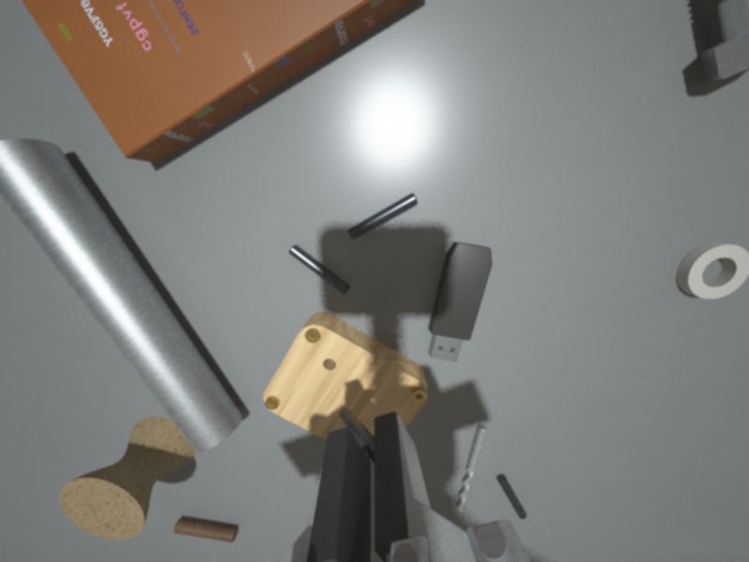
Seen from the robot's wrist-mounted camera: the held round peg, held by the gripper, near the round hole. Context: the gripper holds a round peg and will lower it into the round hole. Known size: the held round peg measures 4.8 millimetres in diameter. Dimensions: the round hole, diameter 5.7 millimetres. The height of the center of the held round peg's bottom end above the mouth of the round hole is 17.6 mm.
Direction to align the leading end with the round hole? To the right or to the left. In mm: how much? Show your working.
Leading end at (344, 413), round hole at (329, 364)
Gap along the axis ≈ 17.6 mm
Pushed straight in, it lands at (350, 383)
Its miss has a component of 25.7 px to the right
Scale that way ≈ 2.31 px/mm
Offset = 25.7 / 2.31 = 11.1 mm
Answer: left, 11.1 mm
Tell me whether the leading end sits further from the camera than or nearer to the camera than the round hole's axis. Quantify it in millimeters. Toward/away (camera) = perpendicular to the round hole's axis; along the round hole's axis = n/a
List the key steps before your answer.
Leading end at (344, 413), round hole at (329, 364)
Gap along the axis ≈ 17.6 mm
Pushed straight in, it lands at (350, 383)
Its miss has a component of 13.3 px further from the camera
Scale that way ≈ 1.98 px/mm
Offset = 13.3 / 1.98 = 6.7 mm
Answer: further, 6.7 mm
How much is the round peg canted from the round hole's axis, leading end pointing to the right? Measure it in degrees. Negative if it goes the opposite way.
-23
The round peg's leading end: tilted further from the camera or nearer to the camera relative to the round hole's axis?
further
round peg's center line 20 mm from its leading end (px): (367, 441)
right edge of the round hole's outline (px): (335, 366)
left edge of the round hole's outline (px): (323, 362)
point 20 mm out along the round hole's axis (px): (318, 396)
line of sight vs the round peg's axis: 32°
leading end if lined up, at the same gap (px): (319, 391)
